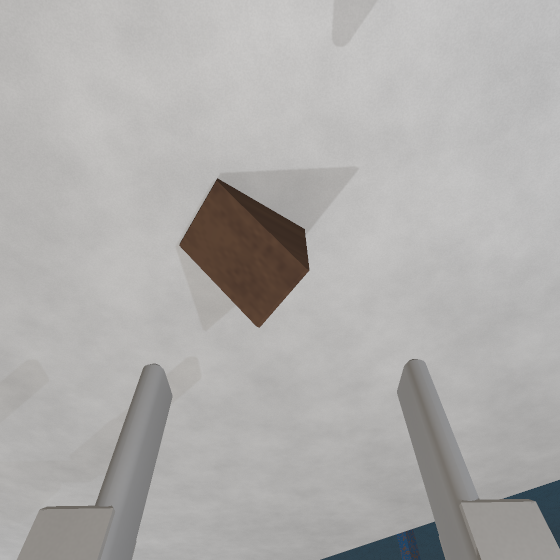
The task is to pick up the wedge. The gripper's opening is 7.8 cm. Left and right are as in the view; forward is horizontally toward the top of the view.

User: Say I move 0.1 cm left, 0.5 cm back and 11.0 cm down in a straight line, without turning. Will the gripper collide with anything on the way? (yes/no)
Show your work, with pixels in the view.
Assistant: Path of the gripper's tip: (284, 377) to (279, 227)
Height above the table: 10.0 cm to -1.0 cm
After 8.8 cm, a finger hits the wedge at (204, 260).
Answer: yes
